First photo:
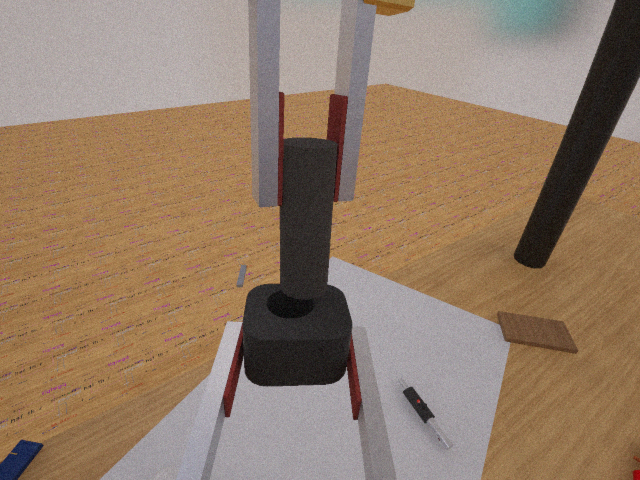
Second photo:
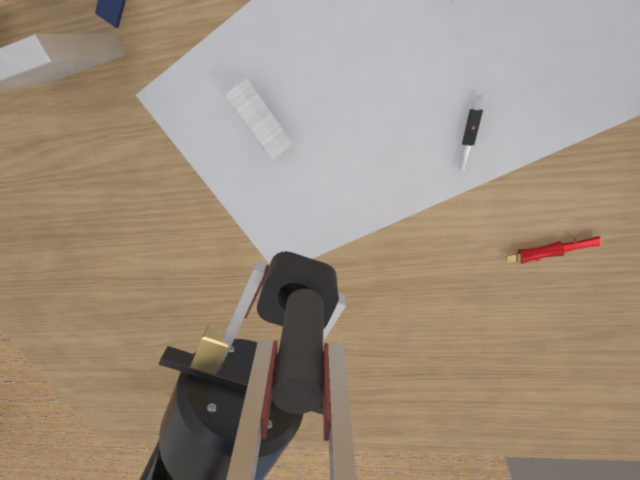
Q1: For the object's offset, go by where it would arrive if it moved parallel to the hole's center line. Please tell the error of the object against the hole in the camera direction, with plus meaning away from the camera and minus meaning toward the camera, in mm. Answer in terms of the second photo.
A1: -1 mm

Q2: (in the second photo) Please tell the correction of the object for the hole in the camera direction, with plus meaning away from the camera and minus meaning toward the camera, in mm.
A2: +1 mm

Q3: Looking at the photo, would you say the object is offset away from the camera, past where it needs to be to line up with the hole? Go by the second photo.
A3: No

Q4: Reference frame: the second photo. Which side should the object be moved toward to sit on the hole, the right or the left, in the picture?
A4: left
